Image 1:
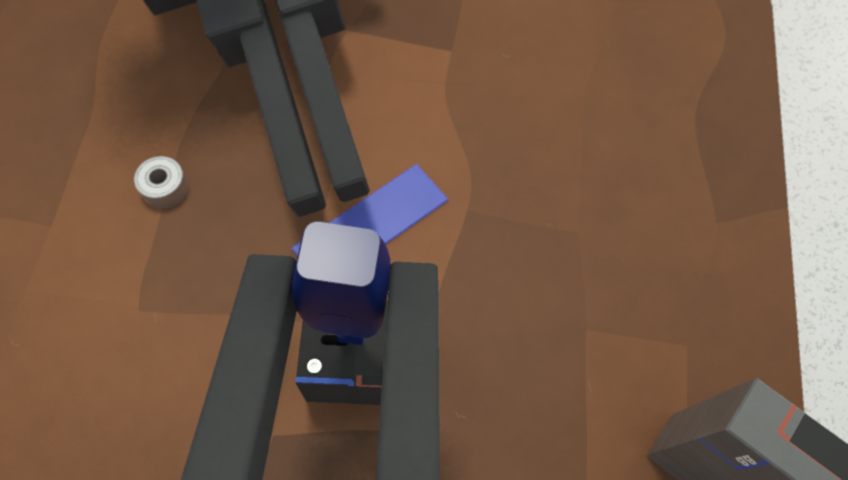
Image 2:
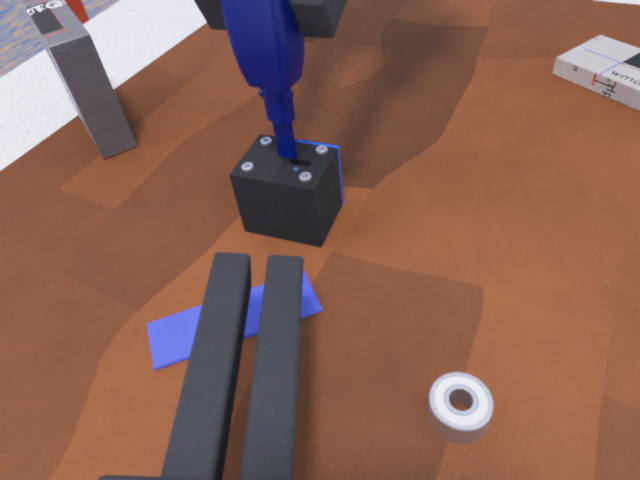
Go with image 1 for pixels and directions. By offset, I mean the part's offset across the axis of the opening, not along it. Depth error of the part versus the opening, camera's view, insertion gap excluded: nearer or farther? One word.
nearer
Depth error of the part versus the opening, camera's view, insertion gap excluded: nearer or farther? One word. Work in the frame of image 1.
nearer
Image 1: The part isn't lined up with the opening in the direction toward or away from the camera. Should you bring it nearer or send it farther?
Farther
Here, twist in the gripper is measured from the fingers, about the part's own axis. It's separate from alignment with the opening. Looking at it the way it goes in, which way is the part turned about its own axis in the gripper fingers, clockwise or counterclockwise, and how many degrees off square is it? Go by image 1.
5° clockwise
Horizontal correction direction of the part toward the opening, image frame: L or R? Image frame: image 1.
L
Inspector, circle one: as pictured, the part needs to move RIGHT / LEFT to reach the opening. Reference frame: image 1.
Left
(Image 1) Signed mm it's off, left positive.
-4.9 mm
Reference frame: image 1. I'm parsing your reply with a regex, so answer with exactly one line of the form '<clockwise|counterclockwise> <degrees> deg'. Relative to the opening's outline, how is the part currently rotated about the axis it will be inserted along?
clockwise 5 deg
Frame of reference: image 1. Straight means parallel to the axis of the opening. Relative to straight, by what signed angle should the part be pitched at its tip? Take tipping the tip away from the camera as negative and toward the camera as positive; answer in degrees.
+2°
